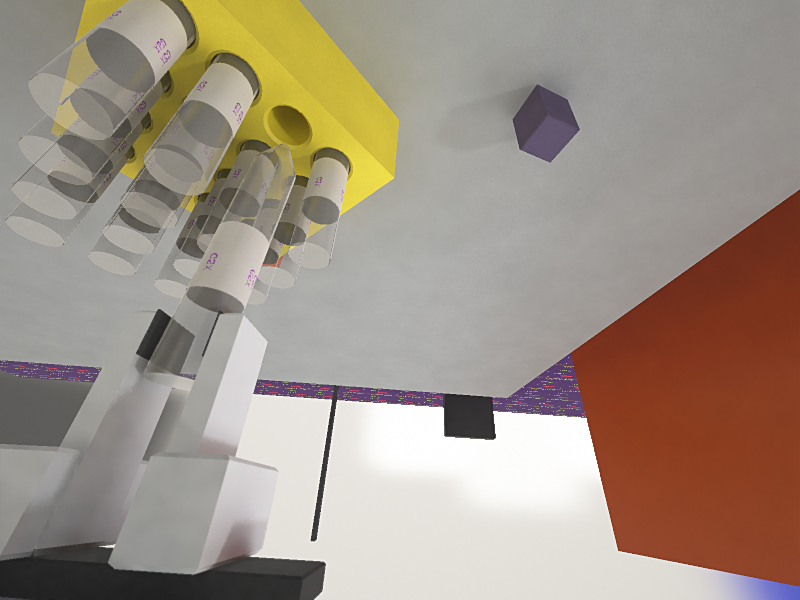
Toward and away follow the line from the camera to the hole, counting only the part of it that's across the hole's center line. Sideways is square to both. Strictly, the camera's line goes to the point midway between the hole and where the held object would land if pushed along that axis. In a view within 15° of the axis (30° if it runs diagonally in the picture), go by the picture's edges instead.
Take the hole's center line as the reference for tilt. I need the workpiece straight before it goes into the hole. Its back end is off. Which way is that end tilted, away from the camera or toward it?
Away from the camera.

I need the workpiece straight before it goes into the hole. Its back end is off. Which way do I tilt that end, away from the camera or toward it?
Toward the camera.

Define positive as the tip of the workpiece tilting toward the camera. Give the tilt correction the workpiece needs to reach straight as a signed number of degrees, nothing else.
-2

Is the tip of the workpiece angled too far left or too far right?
Too far right

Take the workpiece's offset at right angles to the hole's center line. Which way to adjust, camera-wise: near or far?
Near.

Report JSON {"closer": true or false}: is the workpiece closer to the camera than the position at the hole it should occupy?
{"closer": false}

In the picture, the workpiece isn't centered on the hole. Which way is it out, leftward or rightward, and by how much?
Rightward, 2 mm

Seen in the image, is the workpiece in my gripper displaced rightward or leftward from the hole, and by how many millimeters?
Rightward, 2 mm
